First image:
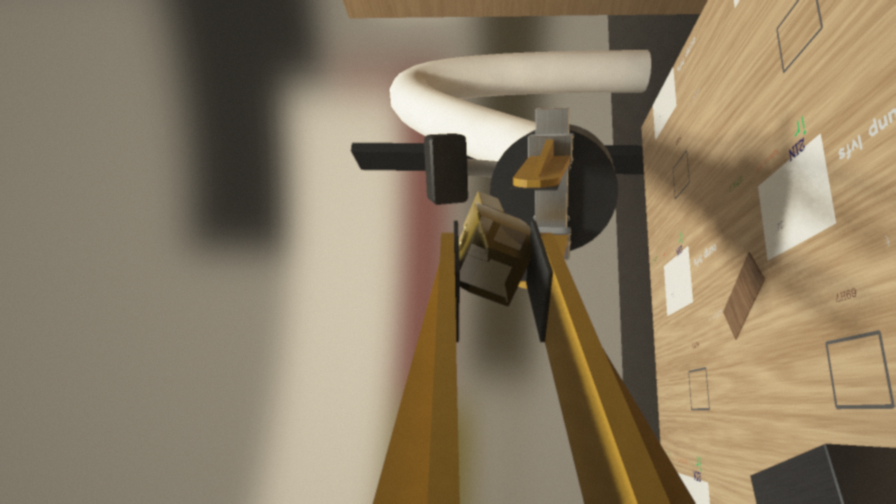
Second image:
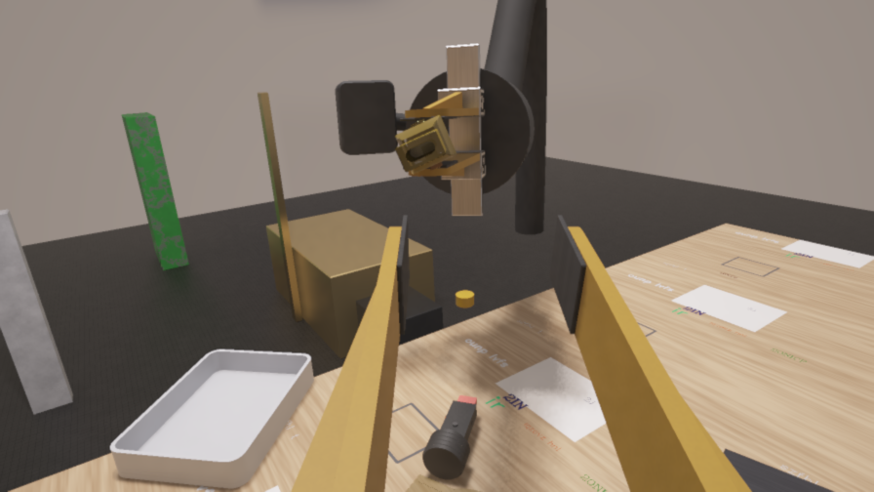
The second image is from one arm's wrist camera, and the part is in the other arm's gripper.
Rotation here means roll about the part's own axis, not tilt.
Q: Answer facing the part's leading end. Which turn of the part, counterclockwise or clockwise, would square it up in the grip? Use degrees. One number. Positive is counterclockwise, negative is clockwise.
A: -22
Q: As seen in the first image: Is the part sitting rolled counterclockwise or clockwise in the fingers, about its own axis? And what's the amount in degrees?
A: Clockwise, 22°
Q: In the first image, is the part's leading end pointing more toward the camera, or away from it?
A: Away
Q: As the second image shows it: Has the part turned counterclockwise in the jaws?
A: Yes
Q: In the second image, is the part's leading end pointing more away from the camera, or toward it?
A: Toward
